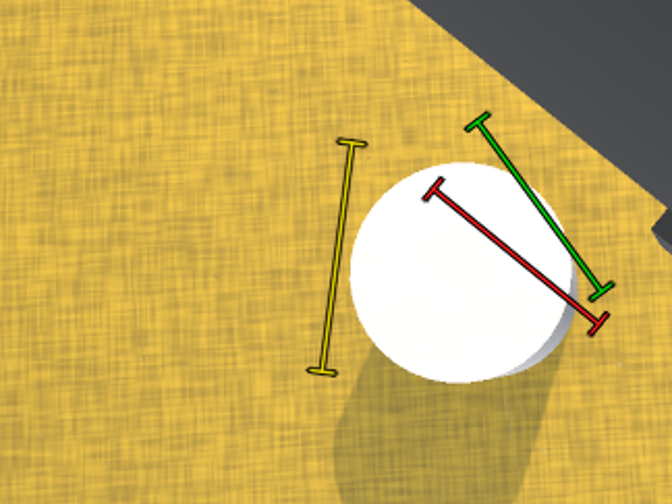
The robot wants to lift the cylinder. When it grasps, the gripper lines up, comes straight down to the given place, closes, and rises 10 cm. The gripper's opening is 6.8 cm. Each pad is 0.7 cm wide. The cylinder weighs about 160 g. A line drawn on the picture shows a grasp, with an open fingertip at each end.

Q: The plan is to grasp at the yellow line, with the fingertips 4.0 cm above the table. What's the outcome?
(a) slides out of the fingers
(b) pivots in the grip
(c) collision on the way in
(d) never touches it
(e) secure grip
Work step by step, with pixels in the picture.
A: Open fingertips: (321, 371) and (352, 142)
Way in: clear.
Between the pads: nothing. They close 0.8 cm to the side of it.
Answer: d
